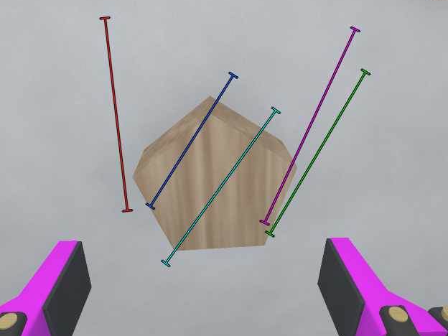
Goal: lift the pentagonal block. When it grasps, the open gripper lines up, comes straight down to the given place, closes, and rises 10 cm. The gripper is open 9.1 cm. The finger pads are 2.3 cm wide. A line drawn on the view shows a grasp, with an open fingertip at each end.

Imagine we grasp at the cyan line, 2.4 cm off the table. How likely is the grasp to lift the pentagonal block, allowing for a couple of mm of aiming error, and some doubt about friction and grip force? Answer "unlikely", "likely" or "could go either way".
likely
